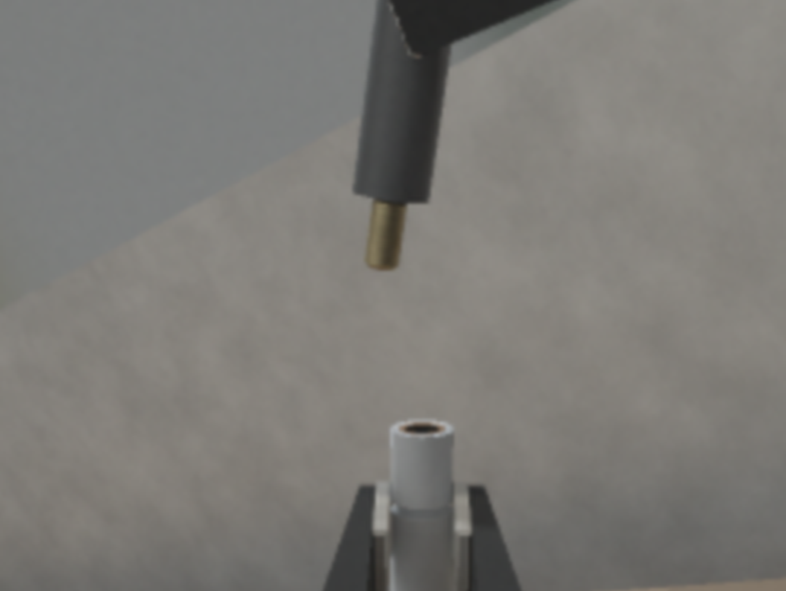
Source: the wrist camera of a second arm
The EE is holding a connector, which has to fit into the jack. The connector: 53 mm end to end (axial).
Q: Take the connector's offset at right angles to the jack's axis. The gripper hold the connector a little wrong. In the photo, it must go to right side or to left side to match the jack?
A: Right side

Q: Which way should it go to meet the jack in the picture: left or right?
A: Right

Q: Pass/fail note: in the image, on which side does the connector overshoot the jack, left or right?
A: Left

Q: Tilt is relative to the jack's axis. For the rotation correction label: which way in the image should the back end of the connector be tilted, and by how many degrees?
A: Left, 8°

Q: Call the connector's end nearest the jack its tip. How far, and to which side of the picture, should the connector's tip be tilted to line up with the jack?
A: 8° to the right
